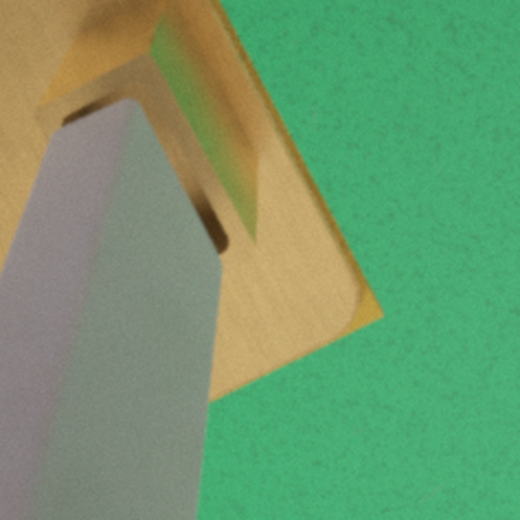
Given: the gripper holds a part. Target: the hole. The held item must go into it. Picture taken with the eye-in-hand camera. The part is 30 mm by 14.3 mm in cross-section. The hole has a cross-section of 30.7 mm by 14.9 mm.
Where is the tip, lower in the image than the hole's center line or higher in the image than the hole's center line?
Higher
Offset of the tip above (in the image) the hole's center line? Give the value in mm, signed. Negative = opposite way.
2.6
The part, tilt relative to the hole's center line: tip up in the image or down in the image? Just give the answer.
Up
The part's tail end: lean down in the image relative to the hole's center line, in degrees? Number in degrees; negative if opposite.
6
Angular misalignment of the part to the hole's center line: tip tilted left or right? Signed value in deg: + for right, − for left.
1
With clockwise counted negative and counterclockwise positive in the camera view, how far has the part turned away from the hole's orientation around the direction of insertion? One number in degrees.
-2°
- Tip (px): (137, 204)
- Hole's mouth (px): (146, 184)
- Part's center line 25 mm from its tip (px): (123, 267)
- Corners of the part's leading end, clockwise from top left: (45, 134), (134, 94), (227, 271), (140, 309)
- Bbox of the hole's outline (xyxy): [56, 76, 234, 289]
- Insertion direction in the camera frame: [-0.02, -0.29, 0.96]
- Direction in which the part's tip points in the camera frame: [0.00, -0.39, 0.92]
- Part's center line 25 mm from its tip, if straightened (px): (126, 249)
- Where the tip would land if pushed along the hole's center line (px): (146, 168)
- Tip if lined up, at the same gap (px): (137, 221)
